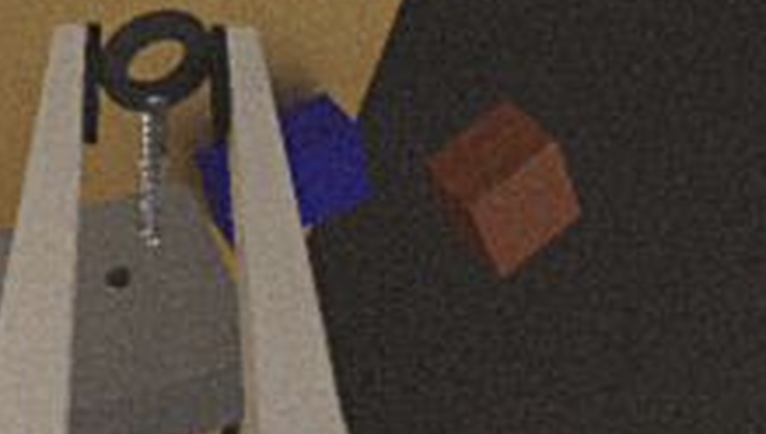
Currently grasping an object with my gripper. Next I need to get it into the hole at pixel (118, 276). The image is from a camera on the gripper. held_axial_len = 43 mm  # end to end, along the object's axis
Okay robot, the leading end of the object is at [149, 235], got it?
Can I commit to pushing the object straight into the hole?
Not yet. Swing the object's back end 8° closer to the camera, pivoting on its tip. Shift the object 5.0 mm left and 8.0 mm farther from the camera. Then guide it straight in.
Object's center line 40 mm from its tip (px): [157, 30]
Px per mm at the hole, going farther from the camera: 4.9
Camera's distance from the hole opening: 20.4 cm
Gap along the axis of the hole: 25.3 mm
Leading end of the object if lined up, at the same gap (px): [116, 192]
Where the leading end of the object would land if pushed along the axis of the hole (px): [148, 316]
